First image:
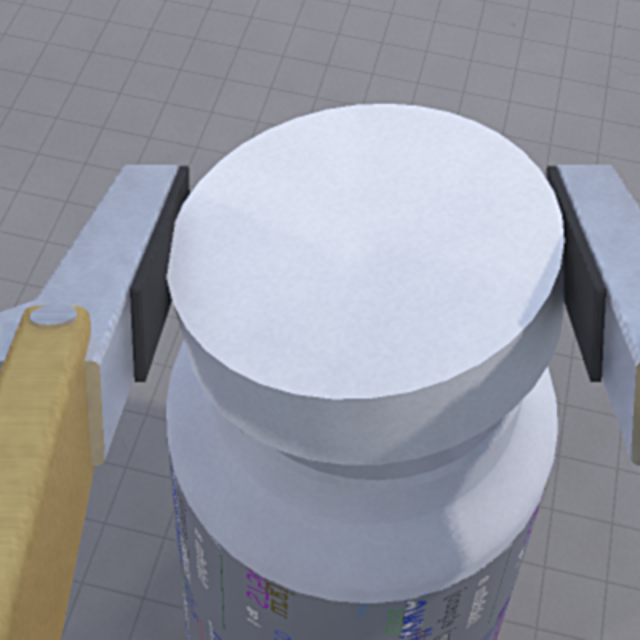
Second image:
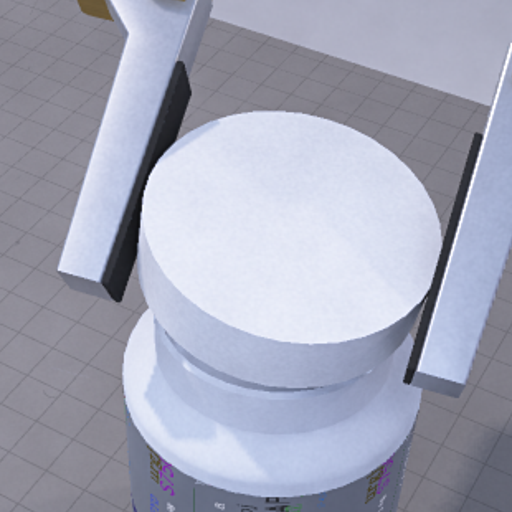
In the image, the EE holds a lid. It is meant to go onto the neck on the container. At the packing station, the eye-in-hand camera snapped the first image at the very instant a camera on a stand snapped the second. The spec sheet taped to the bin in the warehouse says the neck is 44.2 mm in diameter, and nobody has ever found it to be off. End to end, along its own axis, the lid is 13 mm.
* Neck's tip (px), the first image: (370, 335)
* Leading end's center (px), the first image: (373, 302)
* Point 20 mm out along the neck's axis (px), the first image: (379, 247)
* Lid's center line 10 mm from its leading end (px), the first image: (365, 250)
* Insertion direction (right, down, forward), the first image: [-0.06, 0.70, 0.71]
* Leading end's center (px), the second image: (279, 268)
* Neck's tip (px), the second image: (276, 302)
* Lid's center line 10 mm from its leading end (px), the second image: (290, 230)
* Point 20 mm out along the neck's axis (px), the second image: (282, 217)
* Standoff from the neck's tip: 8 mm
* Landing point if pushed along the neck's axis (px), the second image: (277, 302)
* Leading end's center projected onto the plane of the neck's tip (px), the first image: (369, 337)
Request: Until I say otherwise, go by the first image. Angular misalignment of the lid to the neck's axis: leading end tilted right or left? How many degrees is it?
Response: 9° right
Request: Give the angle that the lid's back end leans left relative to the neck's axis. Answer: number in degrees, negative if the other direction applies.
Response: +9
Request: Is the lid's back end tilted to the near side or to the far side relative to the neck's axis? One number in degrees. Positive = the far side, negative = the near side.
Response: +5
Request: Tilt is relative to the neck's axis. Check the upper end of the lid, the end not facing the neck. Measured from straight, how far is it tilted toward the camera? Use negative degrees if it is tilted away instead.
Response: -5°
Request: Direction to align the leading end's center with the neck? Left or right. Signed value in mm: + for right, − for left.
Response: 0
